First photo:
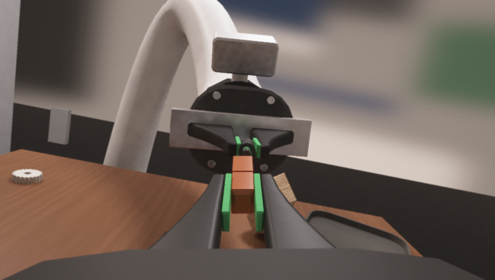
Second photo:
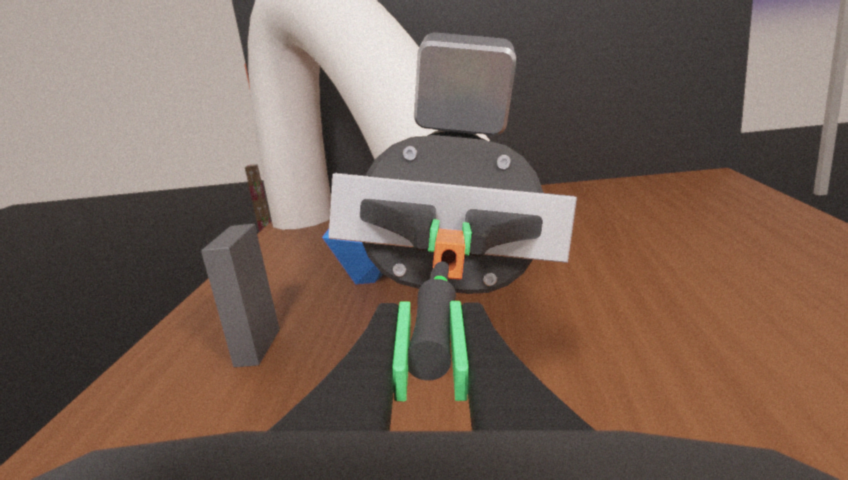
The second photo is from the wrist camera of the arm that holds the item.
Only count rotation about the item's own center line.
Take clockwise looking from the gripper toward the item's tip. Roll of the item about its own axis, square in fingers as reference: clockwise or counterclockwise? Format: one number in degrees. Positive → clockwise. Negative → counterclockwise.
26.8
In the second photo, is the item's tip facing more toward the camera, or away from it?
away
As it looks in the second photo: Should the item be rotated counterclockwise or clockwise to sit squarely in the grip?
counterclockwise
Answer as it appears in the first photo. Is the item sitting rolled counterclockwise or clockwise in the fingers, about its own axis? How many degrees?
counterclockwise, 26.8°
